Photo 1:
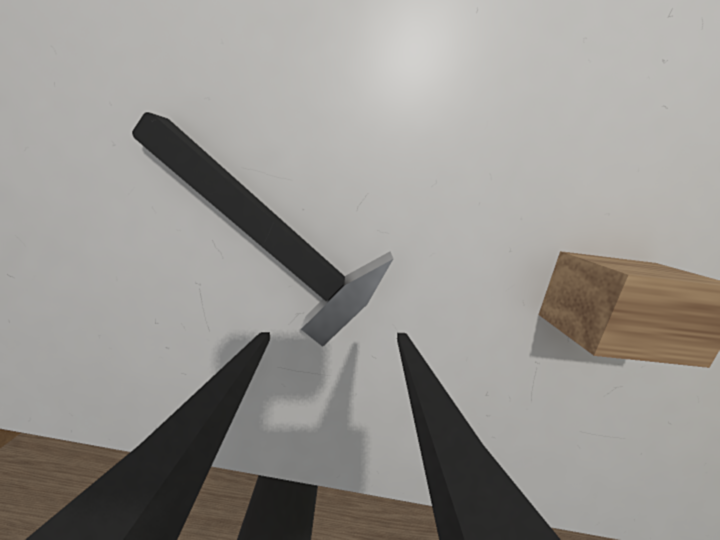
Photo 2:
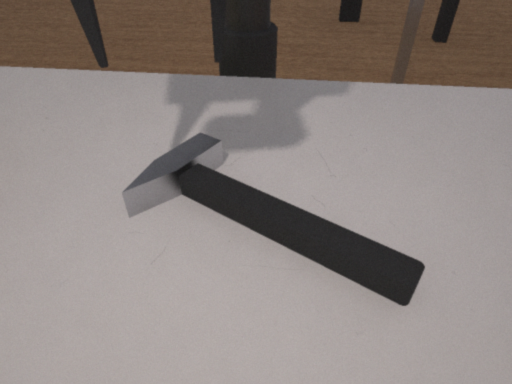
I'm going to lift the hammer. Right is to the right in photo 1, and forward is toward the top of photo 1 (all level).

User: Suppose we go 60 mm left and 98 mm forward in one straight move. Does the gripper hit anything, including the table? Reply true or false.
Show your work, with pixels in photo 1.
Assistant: Path of the gripper's tip: (333, 335) to (153, 84)
Height above the table: 95 mm to 95 mm
Nothing is in the way.
Answer: false
